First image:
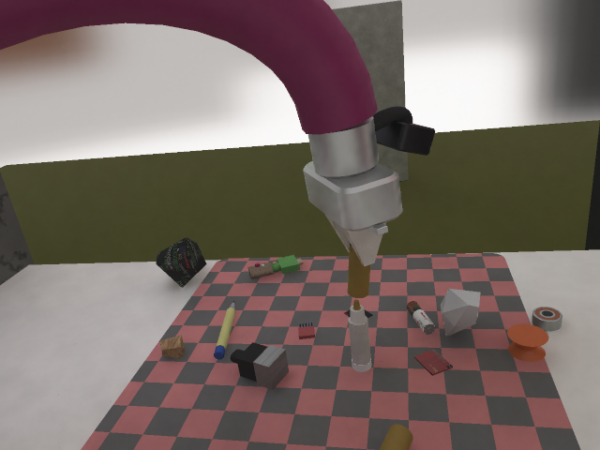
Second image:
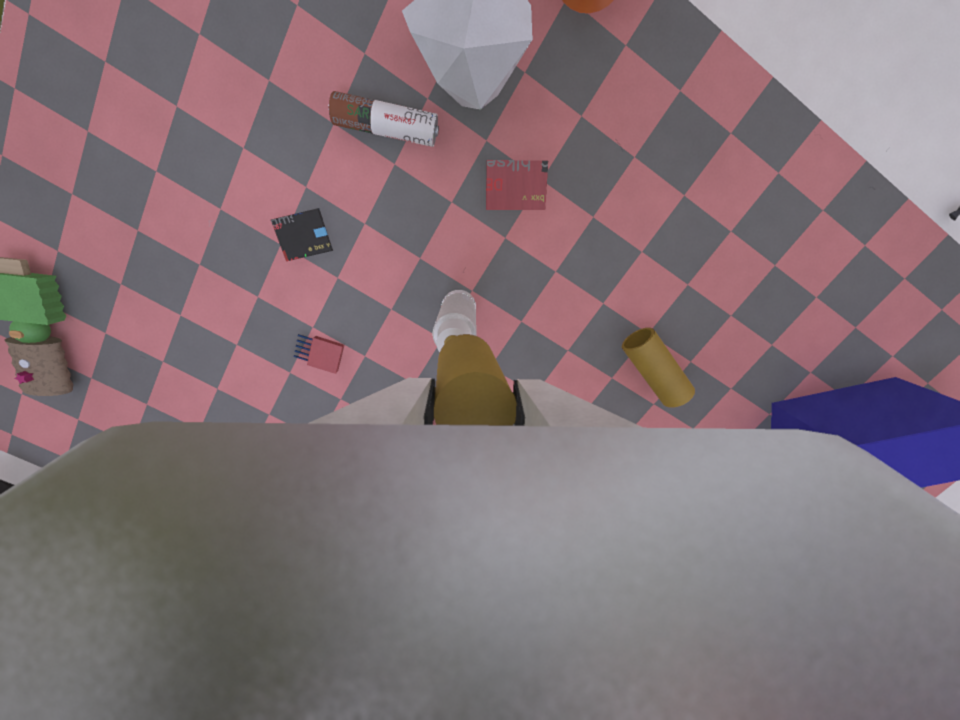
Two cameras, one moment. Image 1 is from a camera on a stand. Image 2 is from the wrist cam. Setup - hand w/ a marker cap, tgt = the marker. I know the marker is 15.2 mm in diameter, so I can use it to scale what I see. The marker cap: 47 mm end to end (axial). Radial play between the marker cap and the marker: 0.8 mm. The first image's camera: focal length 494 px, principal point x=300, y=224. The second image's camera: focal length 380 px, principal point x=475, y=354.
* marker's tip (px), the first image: x=356, y=300
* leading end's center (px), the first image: x=358, y=292
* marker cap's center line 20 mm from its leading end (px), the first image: x=359, y=274
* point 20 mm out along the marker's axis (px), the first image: x=354, y=283
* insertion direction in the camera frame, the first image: [0.12, 0.91, 0.39]
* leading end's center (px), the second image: x=466, y=361
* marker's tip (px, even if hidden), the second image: x=451, y=350
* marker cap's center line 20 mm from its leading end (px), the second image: x=469, y=378
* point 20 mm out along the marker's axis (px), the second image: x=448, y=369
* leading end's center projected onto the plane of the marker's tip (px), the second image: x=466, y=350
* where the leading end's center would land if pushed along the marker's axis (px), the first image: x=359, y=303
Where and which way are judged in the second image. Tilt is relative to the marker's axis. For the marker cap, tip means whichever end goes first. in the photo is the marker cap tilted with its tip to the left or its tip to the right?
left
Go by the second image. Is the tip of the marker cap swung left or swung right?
It's swung left.
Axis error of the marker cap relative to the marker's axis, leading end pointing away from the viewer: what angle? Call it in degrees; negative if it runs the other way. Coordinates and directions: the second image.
6
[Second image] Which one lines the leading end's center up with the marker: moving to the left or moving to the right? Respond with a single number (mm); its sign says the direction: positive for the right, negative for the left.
-5.7
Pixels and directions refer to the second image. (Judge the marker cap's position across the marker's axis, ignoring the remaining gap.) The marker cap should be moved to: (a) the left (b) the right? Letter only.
a
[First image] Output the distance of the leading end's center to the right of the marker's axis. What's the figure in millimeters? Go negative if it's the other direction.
2.4
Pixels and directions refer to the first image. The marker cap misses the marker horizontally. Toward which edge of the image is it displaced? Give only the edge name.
right
